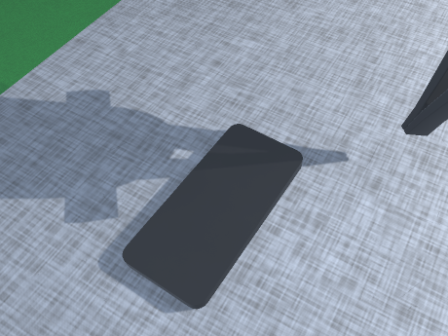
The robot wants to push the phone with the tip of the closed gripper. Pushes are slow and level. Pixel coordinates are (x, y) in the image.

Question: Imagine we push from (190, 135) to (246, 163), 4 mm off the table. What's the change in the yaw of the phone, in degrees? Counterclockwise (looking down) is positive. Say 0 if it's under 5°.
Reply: -25
